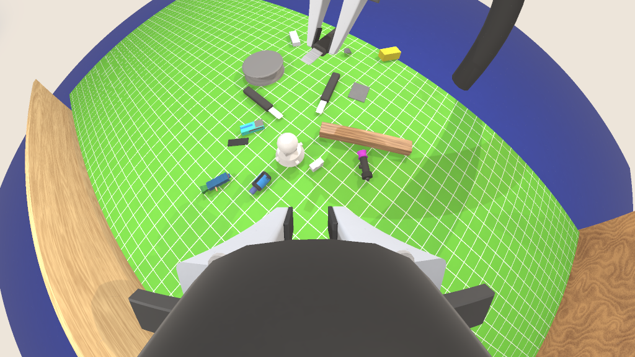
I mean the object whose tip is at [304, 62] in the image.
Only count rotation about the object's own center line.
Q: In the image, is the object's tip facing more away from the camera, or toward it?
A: toward
